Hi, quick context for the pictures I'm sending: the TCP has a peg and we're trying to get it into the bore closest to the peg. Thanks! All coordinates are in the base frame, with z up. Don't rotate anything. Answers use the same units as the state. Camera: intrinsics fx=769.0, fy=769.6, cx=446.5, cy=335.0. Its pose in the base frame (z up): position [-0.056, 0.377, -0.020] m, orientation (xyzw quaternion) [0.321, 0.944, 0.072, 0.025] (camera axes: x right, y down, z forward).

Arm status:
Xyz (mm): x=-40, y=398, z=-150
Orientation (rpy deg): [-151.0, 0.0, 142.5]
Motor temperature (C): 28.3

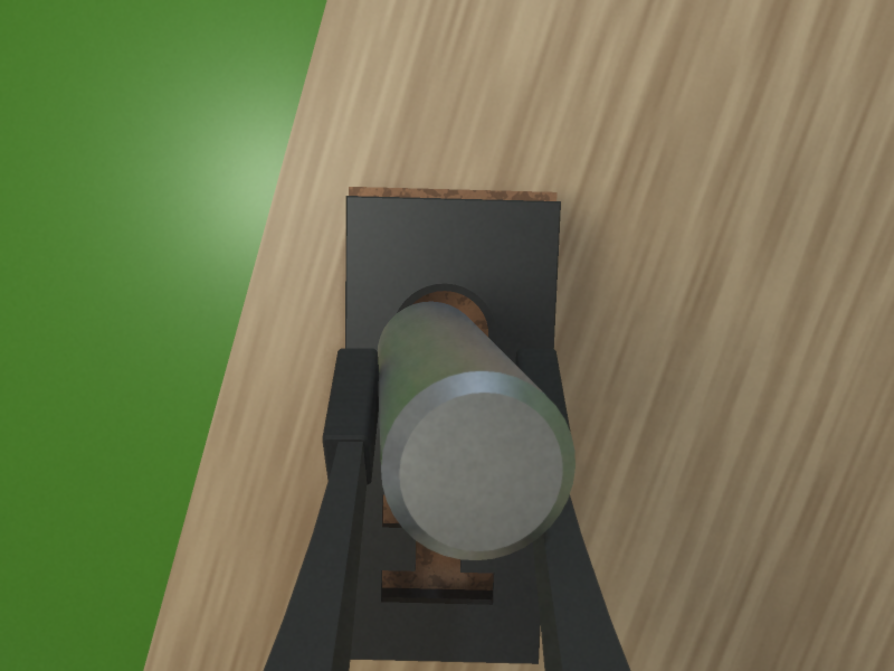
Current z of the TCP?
-150 mm
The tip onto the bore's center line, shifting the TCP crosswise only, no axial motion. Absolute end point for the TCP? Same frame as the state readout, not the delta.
x=-42, y=401, z=-150
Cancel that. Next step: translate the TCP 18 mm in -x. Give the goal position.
x=-58, y=398, z=-150
